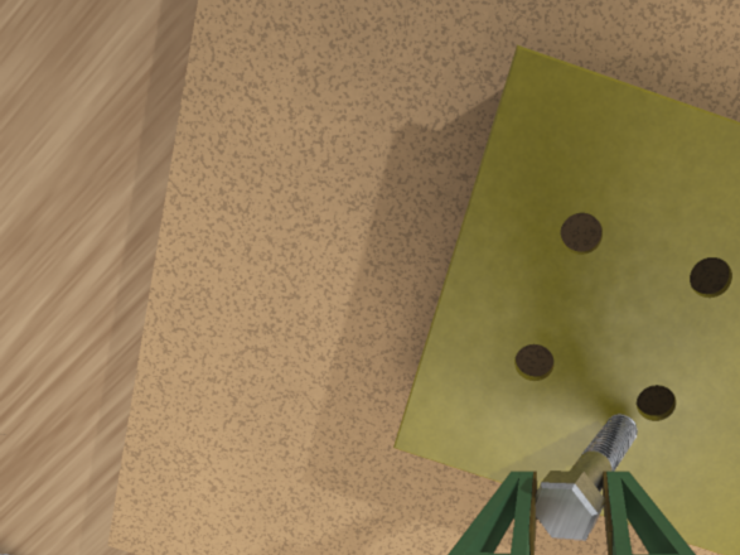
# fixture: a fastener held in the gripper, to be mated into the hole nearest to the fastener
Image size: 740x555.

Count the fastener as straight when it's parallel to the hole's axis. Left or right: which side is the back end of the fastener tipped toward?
Left
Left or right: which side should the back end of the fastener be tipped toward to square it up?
Right
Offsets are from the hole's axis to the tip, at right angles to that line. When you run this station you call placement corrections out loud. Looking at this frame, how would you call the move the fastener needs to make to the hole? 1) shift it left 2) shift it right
2
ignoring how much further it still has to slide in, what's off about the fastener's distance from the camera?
it's too far
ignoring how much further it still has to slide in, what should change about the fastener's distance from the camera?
make it closer
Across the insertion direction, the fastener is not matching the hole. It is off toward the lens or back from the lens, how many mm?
Back from the lens, 2 mm.
